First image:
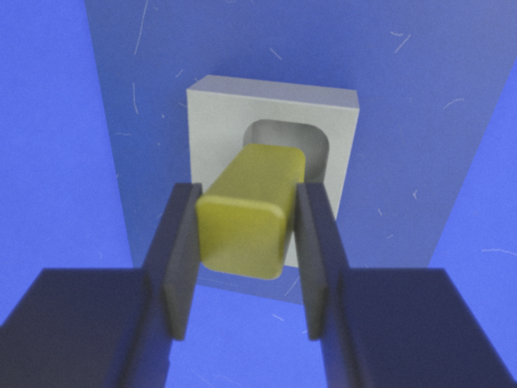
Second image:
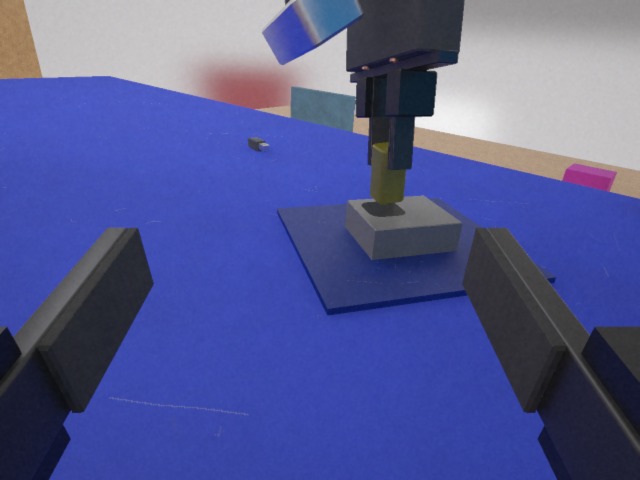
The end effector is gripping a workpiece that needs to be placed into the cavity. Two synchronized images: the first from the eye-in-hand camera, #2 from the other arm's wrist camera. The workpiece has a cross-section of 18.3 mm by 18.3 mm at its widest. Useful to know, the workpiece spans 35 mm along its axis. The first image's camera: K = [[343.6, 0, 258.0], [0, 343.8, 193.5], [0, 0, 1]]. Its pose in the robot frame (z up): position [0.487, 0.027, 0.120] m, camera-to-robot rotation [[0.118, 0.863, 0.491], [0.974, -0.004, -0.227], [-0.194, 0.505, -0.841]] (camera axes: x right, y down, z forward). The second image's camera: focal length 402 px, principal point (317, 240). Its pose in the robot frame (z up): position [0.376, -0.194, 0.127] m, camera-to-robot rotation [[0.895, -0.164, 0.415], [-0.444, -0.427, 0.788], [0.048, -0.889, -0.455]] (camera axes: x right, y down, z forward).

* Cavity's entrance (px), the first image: (283, 162)
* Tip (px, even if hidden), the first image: (272, 174)
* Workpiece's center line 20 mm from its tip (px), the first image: (256, 206)
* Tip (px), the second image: (386, 198)
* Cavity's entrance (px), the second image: (383, 208)
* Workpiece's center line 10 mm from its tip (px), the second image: (387, 184)
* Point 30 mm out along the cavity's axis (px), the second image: (388, 165)
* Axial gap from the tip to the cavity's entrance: 0.008 m
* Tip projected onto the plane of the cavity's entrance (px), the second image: (384, 209)
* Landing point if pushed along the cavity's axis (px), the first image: (276, 162)
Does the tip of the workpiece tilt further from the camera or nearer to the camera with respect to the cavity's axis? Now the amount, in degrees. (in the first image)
4° further
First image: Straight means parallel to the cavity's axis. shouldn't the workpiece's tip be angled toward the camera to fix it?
yes
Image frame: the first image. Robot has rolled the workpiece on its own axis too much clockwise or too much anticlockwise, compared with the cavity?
anticlockwise
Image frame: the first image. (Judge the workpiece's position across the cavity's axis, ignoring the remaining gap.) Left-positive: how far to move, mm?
-2 mm
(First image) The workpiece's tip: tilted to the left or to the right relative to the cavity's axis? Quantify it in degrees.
3° right
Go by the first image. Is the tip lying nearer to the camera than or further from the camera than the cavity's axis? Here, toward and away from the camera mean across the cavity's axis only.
Further
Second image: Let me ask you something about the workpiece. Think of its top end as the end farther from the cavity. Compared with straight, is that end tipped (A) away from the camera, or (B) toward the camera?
B
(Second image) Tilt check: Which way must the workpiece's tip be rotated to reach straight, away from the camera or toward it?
The tip must be rotated 4° toward the camera.
